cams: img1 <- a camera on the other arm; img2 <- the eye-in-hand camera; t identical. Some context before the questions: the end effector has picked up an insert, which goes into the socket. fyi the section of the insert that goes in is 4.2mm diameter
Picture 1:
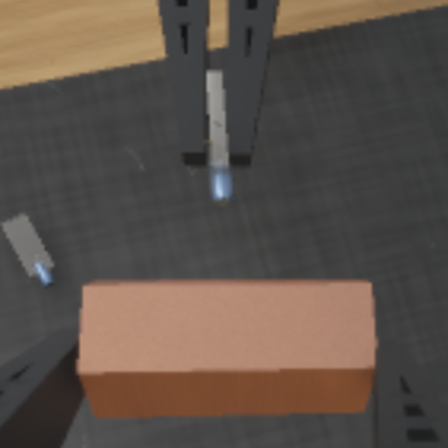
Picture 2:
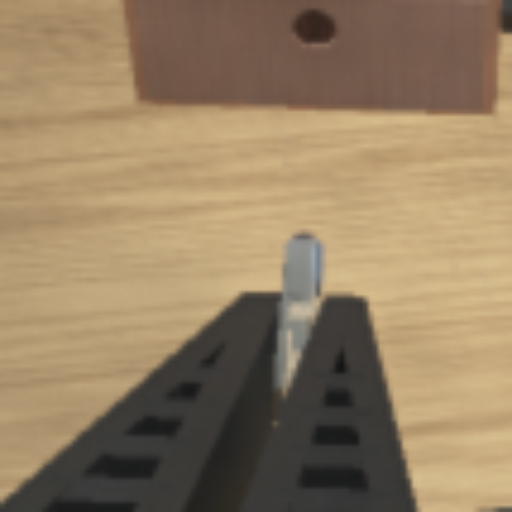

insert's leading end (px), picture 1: (222, 201)
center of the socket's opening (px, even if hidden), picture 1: (227, 293)
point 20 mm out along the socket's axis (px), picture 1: (226, 188)
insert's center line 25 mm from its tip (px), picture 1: (214, 91)
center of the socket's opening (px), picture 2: (314, 29)
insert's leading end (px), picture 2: (304, 242)
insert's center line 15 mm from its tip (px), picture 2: (297, 338)
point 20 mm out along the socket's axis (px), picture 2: (296, 131)
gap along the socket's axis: 24.7 mm
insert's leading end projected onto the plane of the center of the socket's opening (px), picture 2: (325, 111)
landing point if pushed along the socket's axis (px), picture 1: (223, 324)
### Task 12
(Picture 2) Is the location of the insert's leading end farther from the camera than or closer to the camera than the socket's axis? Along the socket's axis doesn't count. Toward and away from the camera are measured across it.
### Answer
farther
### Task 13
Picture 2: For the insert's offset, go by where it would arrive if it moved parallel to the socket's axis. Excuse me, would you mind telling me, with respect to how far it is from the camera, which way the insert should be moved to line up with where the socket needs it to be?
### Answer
Nearer the camera
